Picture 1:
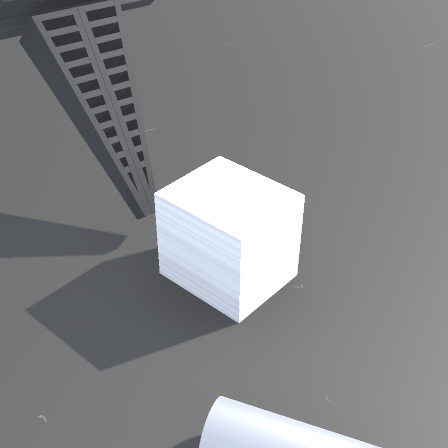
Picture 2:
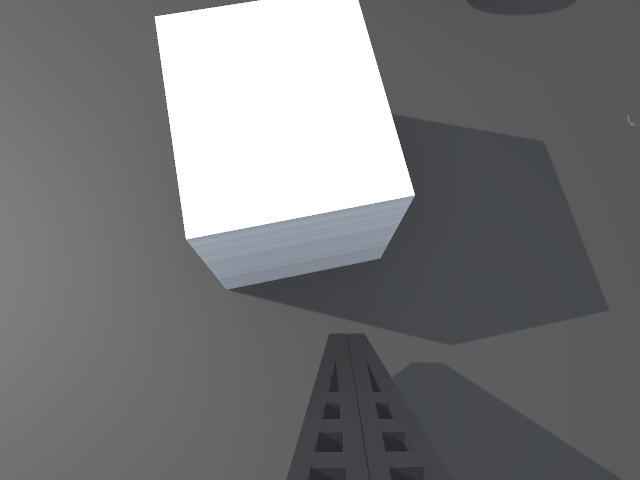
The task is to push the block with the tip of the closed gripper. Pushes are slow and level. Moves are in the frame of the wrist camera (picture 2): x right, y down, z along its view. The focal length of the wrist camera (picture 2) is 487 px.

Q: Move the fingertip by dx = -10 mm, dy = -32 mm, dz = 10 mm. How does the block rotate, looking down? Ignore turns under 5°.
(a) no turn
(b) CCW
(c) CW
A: a
